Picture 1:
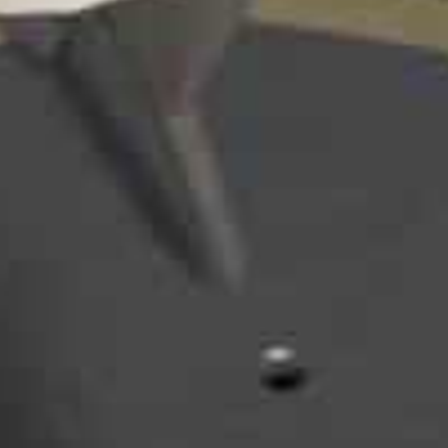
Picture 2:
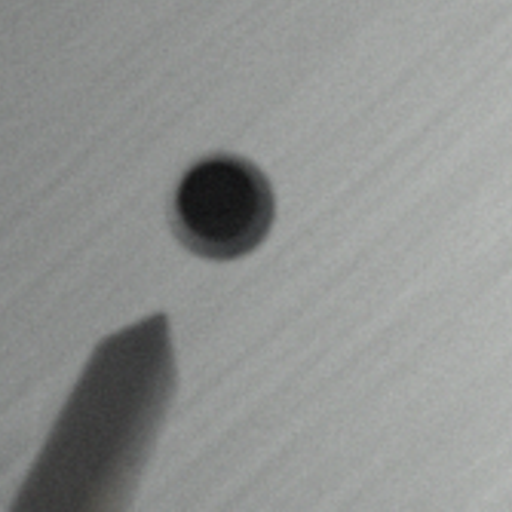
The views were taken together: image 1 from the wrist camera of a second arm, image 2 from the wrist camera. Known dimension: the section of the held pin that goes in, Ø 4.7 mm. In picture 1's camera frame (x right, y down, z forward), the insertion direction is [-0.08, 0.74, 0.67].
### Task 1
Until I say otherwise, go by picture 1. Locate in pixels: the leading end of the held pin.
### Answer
(240, 303)
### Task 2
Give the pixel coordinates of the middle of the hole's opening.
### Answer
(282, 370)
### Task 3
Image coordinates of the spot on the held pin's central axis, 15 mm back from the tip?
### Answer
(204, 197)
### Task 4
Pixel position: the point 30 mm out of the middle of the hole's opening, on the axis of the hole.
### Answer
(289, 190)
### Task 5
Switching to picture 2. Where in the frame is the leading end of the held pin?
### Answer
(162, 317)
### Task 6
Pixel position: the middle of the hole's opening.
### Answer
(219, 206)
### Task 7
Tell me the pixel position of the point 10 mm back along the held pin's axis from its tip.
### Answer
(119, 407)
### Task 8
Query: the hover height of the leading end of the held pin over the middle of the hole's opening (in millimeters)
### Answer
10
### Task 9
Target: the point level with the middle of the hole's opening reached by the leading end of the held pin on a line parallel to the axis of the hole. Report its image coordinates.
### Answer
(135, 230)
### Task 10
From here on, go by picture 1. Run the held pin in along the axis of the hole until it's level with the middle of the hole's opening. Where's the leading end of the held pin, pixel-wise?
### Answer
(239, 361)
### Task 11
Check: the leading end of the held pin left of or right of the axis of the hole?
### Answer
Left
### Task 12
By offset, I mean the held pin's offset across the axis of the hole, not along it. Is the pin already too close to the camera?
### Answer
No
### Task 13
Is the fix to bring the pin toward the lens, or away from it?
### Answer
Toward the lens, 1 mm.
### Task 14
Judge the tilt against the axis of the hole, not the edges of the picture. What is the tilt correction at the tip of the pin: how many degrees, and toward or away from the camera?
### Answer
12.5° away from the camera
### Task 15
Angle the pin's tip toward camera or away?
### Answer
away
